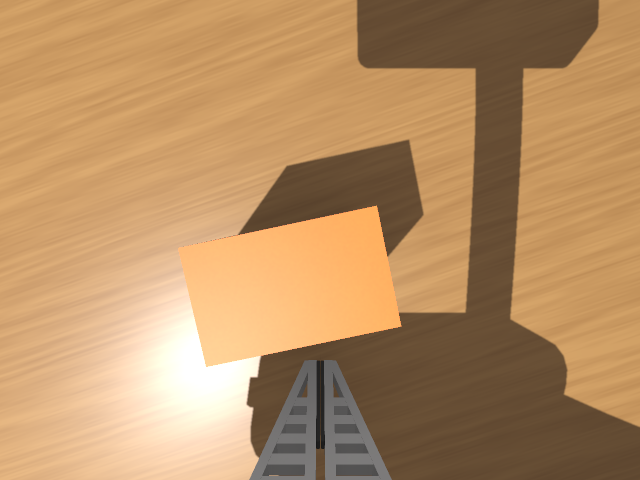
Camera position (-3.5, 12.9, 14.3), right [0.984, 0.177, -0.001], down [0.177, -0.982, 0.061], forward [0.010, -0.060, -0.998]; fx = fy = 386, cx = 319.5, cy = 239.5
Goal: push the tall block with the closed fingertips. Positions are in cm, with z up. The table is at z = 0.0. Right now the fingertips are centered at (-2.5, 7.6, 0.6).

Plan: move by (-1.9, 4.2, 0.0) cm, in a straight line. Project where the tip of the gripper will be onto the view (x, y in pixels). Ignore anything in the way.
(288, 242)

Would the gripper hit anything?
Yes

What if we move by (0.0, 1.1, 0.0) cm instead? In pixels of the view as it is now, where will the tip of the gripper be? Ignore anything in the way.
(325, 335)

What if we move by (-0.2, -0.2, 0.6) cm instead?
(314, 375)
